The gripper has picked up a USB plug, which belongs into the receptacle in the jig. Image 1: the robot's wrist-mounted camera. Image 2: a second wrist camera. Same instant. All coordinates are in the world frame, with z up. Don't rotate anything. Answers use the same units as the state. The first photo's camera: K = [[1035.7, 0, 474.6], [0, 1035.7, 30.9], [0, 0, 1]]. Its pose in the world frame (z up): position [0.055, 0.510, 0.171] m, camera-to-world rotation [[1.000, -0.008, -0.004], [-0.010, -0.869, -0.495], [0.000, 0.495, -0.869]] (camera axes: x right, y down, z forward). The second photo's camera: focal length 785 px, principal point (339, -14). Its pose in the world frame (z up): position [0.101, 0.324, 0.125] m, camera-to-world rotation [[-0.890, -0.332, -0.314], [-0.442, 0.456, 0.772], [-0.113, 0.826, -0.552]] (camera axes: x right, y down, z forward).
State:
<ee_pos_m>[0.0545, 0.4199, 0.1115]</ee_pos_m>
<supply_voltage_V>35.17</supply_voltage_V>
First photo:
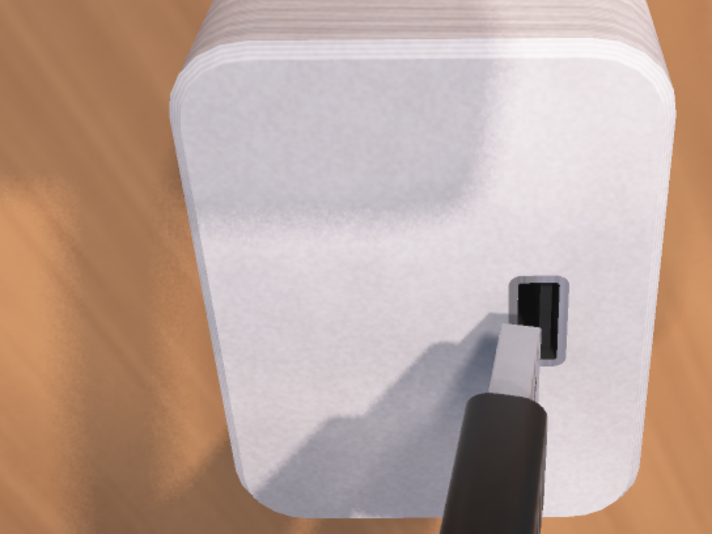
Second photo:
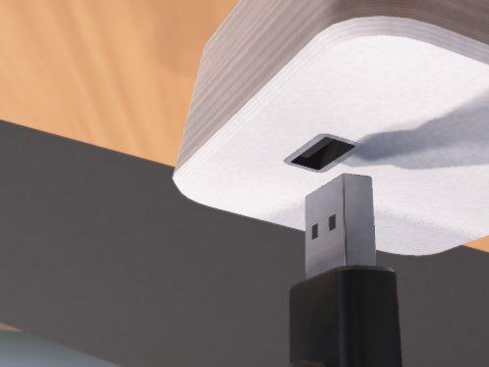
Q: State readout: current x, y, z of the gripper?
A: [0.0545, 0.4199, 0.1115]
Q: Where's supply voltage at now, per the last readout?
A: 35.17 V
